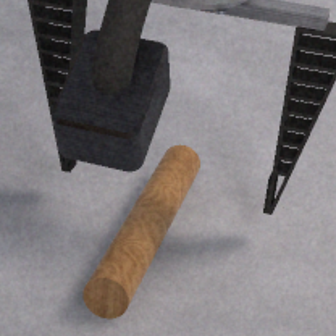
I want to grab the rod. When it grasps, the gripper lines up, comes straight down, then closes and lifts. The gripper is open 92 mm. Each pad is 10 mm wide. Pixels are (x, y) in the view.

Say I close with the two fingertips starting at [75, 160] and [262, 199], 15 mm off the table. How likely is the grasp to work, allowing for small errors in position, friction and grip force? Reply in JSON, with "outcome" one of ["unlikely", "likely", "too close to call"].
{"outcome": "too close to call"}
